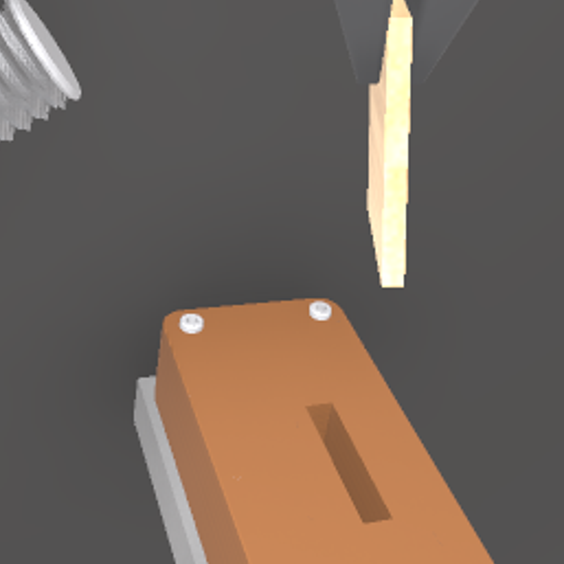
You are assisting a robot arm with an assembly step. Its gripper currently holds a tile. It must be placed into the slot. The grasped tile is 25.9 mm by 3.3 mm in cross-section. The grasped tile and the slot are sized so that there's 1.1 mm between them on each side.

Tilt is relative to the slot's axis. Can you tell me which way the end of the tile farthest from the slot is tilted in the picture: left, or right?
Left
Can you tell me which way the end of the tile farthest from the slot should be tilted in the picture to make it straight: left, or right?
Right
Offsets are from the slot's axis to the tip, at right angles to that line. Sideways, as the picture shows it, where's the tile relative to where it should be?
Too far left
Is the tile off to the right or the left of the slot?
It's off to the left.
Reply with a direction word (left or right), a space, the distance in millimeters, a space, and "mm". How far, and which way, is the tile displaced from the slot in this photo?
left 1.5 mm
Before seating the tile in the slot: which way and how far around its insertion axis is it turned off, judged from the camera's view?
clockwise 19°
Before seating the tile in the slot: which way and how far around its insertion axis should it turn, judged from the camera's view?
counterclockwise 19°
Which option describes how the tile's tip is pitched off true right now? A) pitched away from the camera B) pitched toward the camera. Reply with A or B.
B
